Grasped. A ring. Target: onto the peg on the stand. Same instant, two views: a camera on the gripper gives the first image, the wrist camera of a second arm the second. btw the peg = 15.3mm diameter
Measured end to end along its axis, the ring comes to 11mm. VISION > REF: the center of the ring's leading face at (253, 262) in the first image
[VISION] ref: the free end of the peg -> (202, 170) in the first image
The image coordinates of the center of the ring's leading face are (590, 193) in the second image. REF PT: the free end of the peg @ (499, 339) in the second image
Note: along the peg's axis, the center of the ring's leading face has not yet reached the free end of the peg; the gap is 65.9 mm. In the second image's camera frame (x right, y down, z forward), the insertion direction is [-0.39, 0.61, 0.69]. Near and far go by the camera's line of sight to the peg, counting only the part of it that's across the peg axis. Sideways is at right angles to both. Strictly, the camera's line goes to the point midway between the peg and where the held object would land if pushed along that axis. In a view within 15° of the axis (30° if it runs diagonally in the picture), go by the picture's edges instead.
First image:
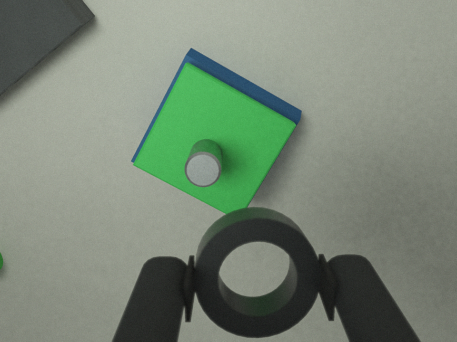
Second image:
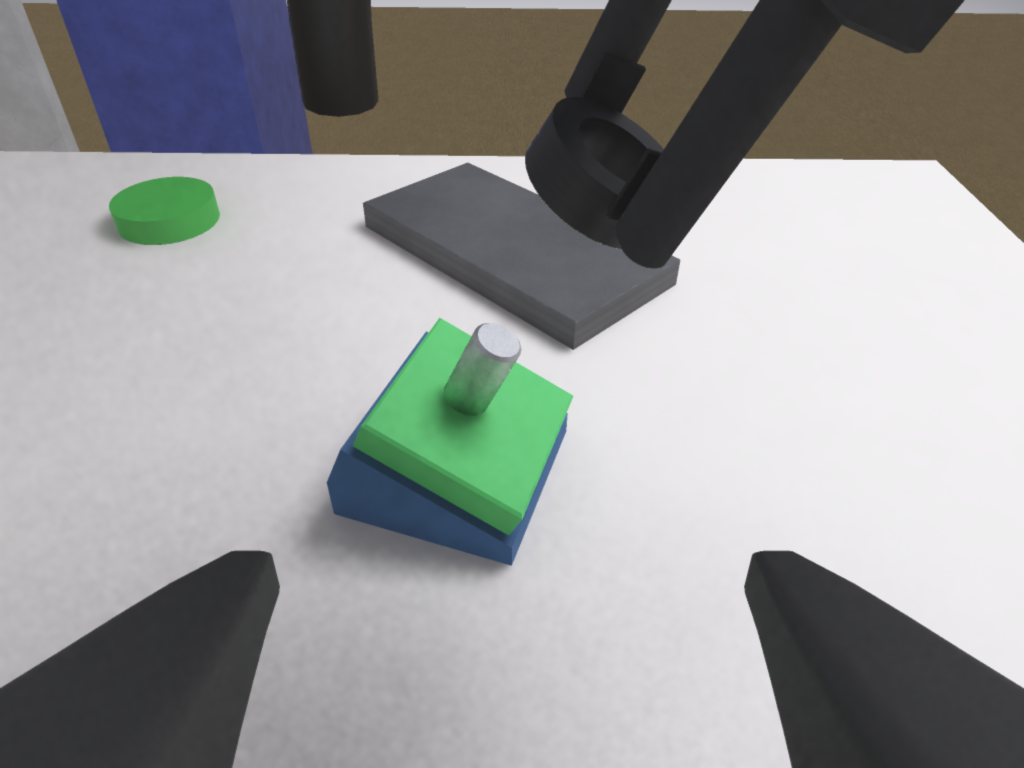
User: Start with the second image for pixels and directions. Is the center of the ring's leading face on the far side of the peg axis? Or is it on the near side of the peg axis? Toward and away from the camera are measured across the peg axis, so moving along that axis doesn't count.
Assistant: Near side
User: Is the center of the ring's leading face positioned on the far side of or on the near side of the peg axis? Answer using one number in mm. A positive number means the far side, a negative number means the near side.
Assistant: -20
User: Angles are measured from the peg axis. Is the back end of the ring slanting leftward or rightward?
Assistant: It slants rightward.
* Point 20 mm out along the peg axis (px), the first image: (199, 184)
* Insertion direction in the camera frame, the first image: [0.01, -0.26, 0.96]
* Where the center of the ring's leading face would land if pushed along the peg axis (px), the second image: (478, 383)
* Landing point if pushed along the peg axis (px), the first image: (246, 190)
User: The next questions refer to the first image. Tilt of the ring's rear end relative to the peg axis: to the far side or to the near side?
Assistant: Near side
